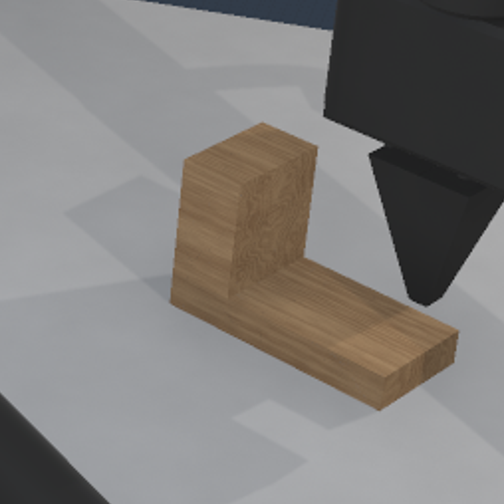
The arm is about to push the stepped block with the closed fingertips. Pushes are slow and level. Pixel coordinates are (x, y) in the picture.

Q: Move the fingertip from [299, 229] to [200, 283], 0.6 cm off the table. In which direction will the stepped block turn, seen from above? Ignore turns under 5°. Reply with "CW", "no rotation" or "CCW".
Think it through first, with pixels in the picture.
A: In the picture, it goes mostly left.
The center of mass is at [279, 265]. Projected to the push's height, it's at [275, 303].
The push's line passes above the center of mass.
Pushing left, above the center of mass, turns it counterclockwise.
Answer: CCW
